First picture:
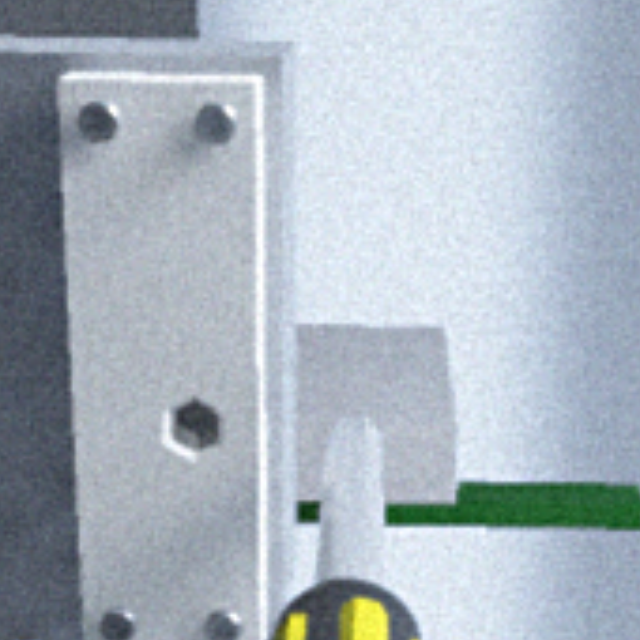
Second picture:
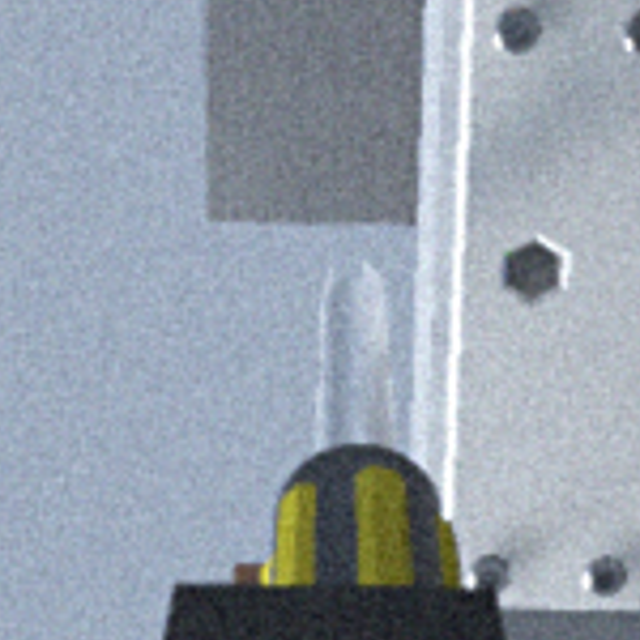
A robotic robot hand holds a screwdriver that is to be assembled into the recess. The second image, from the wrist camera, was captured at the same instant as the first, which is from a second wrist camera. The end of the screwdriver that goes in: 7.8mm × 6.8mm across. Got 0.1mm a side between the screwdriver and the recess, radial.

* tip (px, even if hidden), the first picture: (354, 439)
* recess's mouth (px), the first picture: (193, 428)
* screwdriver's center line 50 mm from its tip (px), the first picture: (349, 571)
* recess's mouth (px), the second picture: (535, 271)
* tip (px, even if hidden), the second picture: (352, 285)
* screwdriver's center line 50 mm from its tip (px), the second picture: (356, 435)
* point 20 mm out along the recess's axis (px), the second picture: (552, 324)
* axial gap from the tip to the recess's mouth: 5.6 mm
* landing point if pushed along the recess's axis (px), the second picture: (352, 271)
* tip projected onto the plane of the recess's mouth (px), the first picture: (355, 428)

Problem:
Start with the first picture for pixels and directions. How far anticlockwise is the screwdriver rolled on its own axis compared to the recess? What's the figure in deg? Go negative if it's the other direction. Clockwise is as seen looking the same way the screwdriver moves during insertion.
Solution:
-21

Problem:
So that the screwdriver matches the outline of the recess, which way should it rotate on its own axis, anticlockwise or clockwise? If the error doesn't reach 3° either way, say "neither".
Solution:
anticlockwise

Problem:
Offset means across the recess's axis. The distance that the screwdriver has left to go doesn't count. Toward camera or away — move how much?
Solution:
5.3 mm away from the camera.

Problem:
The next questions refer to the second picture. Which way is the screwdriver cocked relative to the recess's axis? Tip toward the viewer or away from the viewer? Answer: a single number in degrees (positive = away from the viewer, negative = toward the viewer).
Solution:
1
